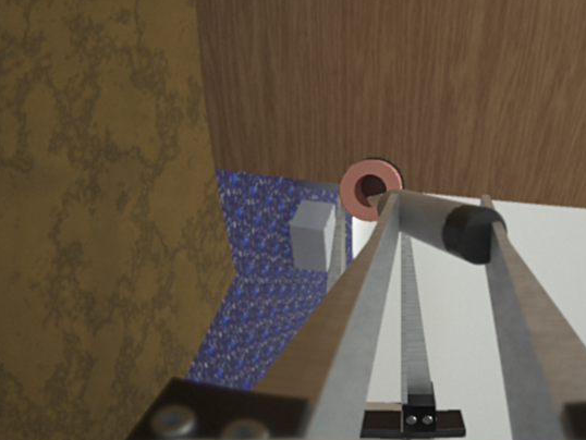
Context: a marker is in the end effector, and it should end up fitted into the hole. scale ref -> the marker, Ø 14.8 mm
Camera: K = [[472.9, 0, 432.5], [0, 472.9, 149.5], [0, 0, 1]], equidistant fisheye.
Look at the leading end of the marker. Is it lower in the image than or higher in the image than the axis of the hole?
Lower
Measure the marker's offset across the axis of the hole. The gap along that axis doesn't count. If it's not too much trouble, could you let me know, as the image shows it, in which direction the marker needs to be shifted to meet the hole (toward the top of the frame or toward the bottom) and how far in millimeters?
Toward the top of the frame, 3 mm
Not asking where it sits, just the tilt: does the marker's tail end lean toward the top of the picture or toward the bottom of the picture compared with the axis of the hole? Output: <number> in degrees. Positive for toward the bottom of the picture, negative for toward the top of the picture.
1
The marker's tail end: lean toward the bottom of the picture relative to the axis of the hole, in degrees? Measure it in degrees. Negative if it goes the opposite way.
1
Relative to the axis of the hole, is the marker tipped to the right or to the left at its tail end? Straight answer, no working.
Right
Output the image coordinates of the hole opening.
(370, 190)
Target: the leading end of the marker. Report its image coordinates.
(368, 198)
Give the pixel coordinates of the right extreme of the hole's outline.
(386, 190)
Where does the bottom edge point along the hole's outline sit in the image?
(370, 207)
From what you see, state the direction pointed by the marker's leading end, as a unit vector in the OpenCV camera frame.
[-0.42, 0.00, 0.91]
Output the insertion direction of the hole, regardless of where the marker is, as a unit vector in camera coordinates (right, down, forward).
[-0.06, 0.03, 1.00]
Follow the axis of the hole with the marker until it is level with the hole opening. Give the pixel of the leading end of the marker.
(369, 197)
